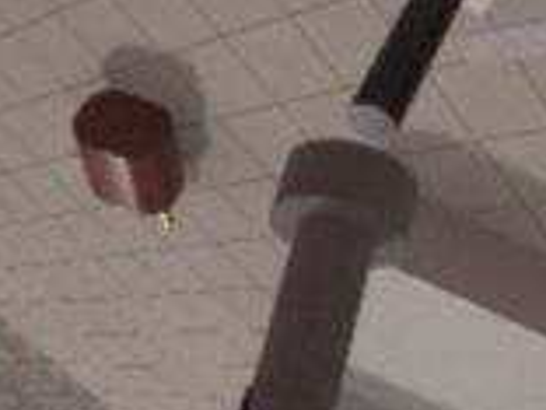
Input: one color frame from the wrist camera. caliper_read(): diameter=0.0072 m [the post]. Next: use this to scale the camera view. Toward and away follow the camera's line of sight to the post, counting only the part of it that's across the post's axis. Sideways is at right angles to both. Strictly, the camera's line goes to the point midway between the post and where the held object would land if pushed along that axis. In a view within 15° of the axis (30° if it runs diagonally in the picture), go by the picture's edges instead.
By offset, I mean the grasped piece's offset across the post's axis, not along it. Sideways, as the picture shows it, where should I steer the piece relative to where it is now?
Further left
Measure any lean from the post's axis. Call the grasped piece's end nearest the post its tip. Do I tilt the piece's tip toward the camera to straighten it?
No.
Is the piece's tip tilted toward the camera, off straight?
Yes.
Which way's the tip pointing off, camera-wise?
Toward the camera.
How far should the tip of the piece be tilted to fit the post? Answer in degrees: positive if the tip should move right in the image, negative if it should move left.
+10°
